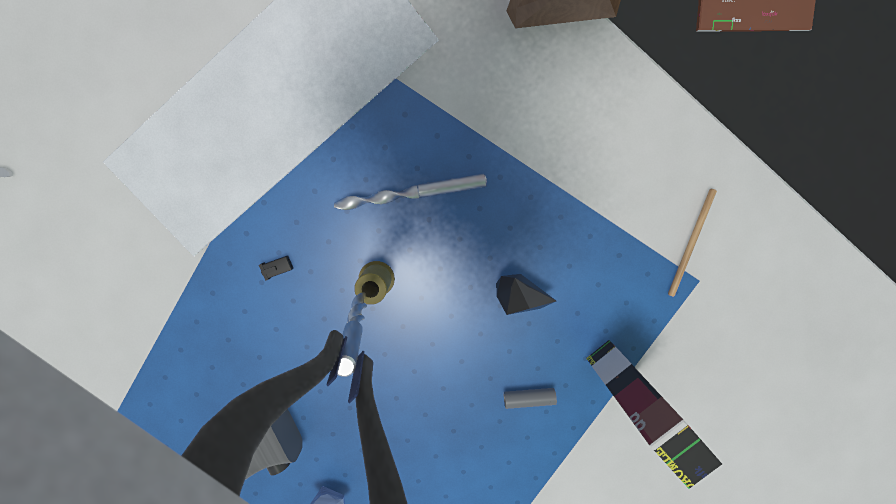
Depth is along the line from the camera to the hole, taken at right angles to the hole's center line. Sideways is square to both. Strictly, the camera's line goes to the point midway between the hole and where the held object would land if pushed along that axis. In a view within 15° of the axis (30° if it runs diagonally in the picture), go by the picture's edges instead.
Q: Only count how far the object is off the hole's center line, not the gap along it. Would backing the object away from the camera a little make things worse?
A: Yes

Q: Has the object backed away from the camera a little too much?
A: Yes

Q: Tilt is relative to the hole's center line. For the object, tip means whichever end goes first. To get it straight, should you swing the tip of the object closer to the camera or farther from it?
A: closer

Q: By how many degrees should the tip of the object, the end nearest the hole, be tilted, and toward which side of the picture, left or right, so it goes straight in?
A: 5.0° to the right

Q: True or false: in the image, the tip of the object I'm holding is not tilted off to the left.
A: False

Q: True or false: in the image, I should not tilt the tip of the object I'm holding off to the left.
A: True

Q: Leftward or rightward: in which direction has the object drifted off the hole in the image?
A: Leftward

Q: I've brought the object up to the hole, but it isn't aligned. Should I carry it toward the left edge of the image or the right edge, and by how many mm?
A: The right edge, 1.9 mm
